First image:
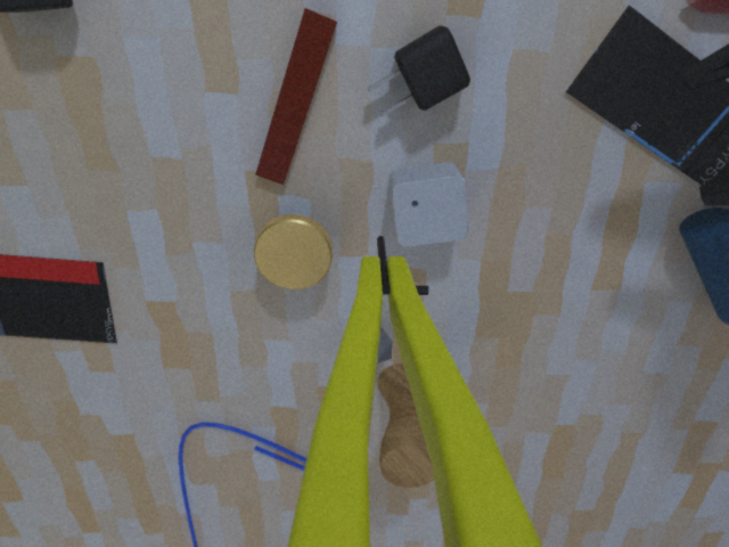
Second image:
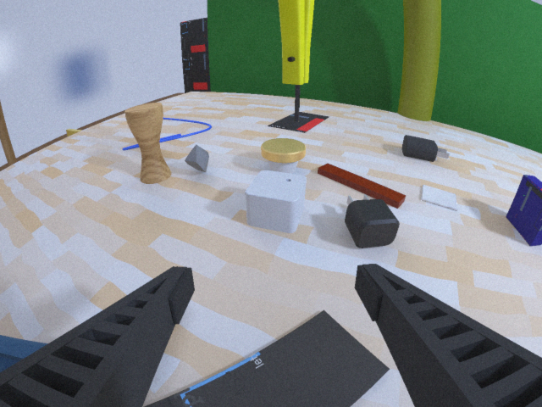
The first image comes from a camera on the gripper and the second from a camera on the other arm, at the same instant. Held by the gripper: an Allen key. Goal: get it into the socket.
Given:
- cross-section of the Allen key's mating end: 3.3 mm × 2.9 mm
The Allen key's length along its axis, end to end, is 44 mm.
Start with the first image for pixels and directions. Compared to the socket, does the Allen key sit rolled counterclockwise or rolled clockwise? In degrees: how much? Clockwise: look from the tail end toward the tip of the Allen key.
Can't tell exactly from this view: somewhere between 28.0 degrees clockwise and 14.0 degrees counterclockwise. I'd look again from closer, or from another side.
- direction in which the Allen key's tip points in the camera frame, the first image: [-0.01, -0.47, 0.89]
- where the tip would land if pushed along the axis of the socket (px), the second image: (294, 168)
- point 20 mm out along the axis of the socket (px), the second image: (289, 152)
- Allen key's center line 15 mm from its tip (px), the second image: (297, 99)
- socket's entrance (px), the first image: (414, 204)
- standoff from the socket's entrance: 36 mm
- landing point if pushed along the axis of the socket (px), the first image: (377, 208)
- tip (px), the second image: (296, 121)
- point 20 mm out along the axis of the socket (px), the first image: (419, 219)
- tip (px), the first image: (380, 238)
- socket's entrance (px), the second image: (288, 180)
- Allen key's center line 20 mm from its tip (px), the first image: (382, 260)

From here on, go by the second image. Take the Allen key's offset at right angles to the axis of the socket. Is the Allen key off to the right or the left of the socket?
It's off to the right.

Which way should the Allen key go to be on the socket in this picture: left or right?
left
